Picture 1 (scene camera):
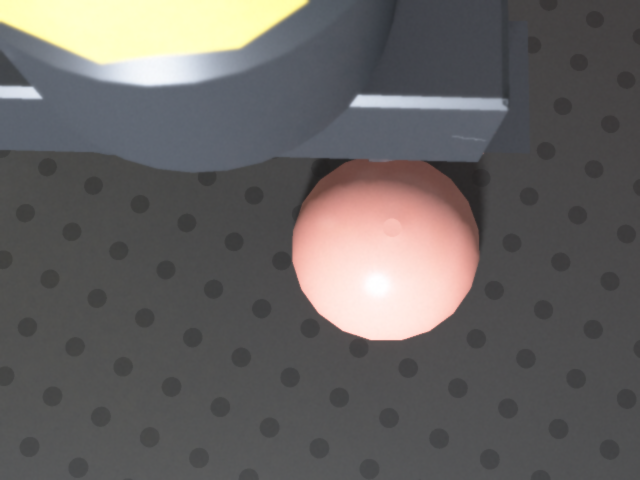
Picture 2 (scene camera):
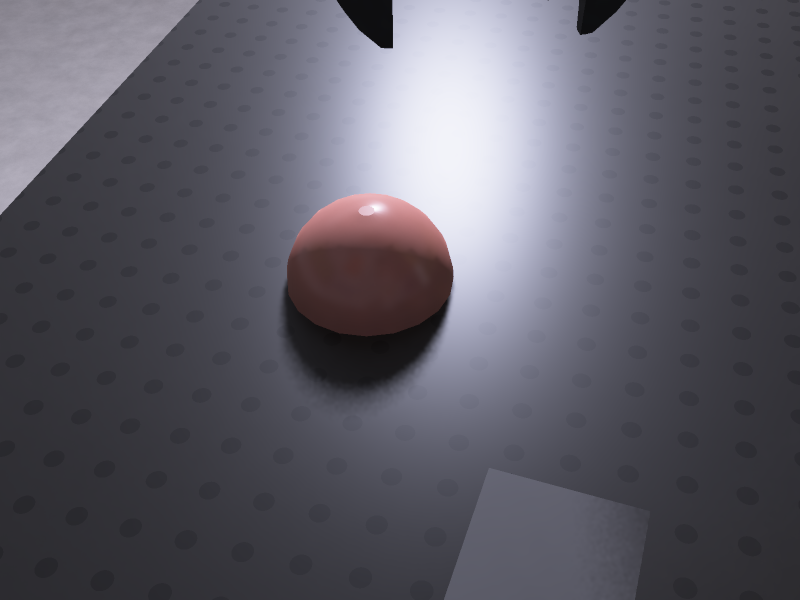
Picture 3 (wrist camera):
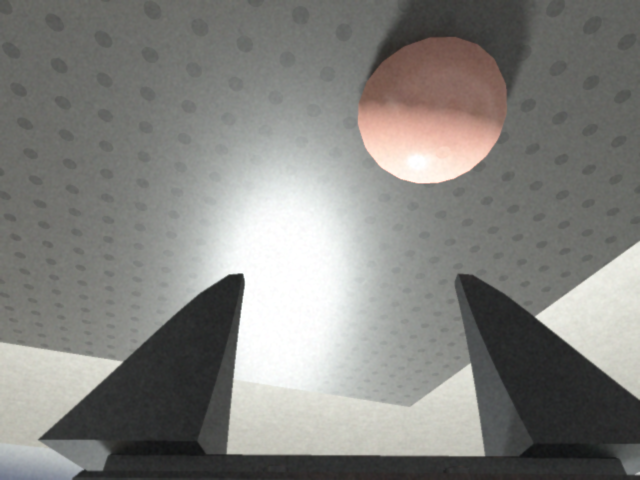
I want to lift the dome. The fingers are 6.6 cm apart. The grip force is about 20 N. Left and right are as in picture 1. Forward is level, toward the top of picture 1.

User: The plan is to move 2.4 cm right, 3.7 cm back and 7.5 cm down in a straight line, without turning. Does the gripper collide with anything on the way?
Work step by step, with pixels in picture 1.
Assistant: Path of the gripper's tip: [247, 149] to [332, 318]
Height above the table: 11.0 cm to 3.5 cm
Nothing is in the way.
Answer: No
